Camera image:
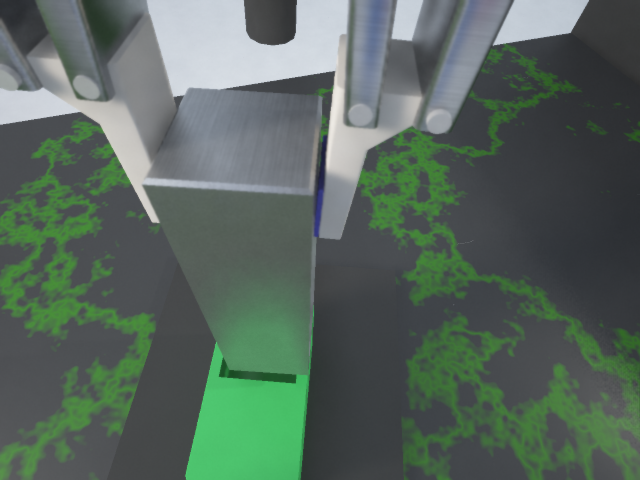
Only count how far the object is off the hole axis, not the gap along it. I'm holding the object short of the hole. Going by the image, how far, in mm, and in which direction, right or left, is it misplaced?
6 mm, right
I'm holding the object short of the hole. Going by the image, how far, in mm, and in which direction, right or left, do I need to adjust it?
6 mm, left
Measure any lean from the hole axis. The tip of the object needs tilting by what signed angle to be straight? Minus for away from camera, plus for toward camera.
-3°
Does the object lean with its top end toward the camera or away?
away
